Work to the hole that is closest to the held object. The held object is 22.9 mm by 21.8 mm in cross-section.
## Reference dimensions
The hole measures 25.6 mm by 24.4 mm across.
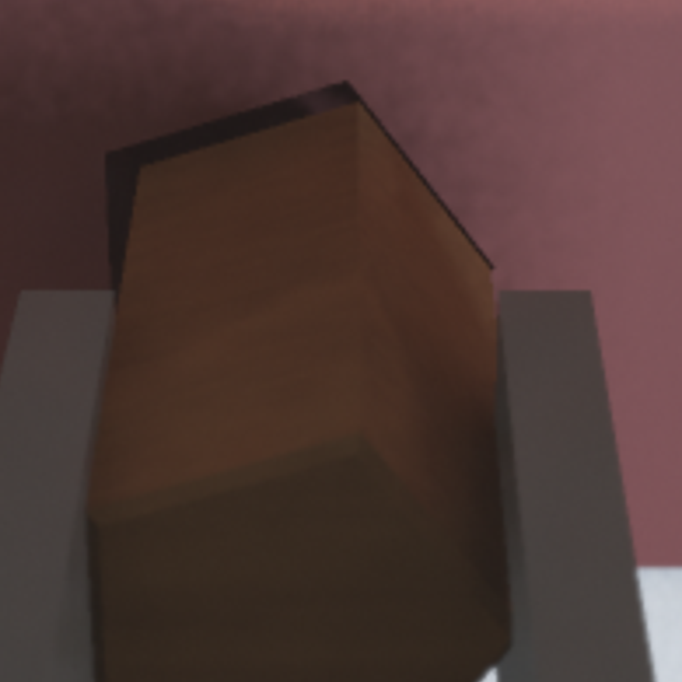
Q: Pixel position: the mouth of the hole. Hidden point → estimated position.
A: (282, 267)
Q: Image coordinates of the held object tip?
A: (299, 264)
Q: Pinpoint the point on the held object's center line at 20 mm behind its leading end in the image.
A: (293, 422)
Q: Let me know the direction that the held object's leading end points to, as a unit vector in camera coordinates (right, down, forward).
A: [0.00, -0.46, 0.89]
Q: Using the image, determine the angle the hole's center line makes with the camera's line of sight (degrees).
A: 27
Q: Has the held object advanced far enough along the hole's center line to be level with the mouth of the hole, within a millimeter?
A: Yes
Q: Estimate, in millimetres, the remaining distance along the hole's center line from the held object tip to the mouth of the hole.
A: 0.2 mm
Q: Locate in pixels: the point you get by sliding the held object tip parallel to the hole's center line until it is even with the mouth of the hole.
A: (299, 263)
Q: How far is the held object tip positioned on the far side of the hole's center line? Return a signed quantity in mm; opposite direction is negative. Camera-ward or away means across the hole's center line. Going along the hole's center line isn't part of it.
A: -0.3
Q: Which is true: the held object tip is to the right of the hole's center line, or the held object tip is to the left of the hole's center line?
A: Right
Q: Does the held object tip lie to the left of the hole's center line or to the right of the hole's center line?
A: Right
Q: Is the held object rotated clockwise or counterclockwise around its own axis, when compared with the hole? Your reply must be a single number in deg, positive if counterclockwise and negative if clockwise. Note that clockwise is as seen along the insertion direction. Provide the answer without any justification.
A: 0
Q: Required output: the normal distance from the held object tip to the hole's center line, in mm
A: 1.1
